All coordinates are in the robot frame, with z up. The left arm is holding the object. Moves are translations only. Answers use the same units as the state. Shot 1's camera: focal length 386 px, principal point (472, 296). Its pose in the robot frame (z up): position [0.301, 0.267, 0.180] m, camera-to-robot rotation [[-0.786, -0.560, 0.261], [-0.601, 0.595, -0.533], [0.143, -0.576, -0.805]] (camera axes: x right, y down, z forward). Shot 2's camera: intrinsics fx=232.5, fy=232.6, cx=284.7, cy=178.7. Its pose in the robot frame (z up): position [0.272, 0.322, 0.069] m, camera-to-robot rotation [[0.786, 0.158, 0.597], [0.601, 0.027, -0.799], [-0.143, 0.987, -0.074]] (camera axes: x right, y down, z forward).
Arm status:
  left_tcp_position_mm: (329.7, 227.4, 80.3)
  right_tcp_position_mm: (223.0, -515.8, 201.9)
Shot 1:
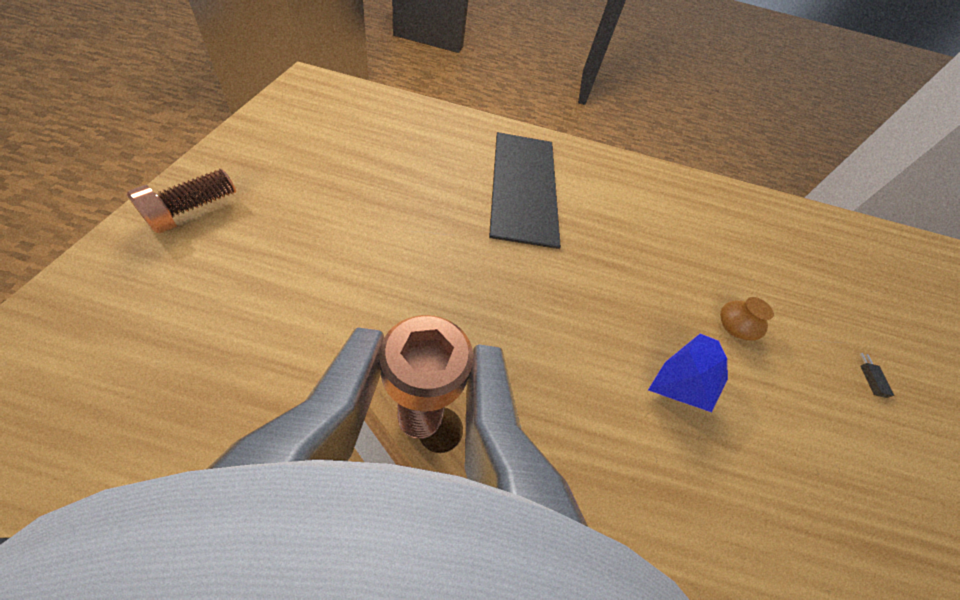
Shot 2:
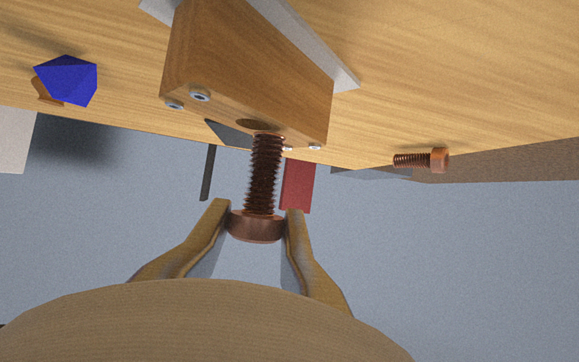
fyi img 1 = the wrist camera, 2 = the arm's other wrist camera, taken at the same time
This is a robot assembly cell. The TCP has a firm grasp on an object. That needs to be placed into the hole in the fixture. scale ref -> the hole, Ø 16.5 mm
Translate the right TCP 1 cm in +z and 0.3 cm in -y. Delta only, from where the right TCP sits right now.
(0.0, -3.0, 10.0)
